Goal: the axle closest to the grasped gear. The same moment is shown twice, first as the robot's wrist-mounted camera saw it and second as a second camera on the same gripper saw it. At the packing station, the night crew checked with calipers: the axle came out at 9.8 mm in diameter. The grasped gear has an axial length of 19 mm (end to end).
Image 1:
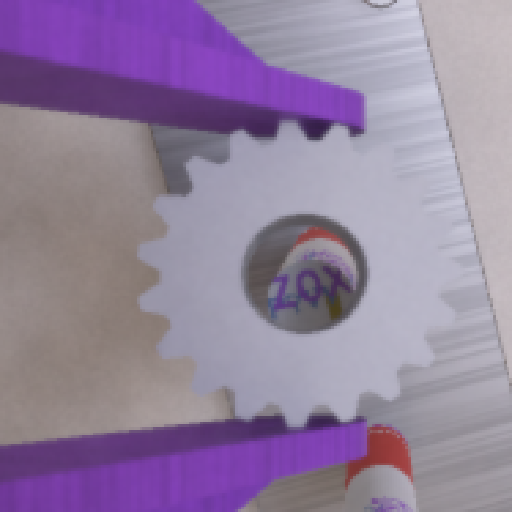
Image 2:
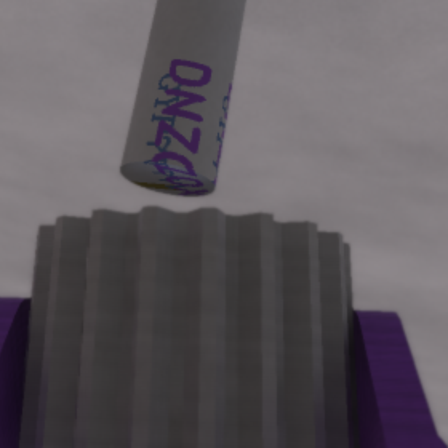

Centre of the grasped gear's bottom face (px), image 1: (302, 277)
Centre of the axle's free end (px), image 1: (311, 300)
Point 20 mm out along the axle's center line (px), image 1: (303, 329)
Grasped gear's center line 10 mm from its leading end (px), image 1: (304, 275)
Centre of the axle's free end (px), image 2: (167, 179)
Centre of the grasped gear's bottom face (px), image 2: (191, 242)
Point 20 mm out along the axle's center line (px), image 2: (126, 392)
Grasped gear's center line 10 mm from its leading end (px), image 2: (188, 354)
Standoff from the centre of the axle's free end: 6.0 mm
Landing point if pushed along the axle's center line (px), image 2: (201, 183)
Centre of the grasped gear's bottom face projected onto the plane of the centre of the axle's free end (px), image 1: (305, 270)
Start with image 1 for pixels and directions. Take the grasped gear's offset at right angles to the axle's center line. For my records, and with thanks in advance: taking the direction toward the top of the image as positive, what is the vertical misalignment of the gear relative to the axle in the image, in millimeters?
+3.6 mm
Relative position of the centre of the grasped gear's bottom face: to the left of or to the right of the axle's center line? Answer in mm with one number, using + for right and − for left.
-0.6
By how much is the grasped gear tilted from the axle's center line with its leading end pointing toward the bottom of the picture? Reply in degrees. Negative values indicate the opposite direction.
8
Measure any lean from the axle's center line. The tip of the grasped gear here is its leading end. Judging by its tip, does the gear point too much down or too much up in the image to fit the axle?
down
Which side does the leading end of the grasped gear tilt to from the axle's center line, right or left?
Left
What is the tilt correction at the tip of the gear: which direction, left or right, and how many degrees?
Right, 4°
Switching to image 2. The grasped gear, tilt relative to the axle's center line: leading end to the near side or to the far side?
Near side
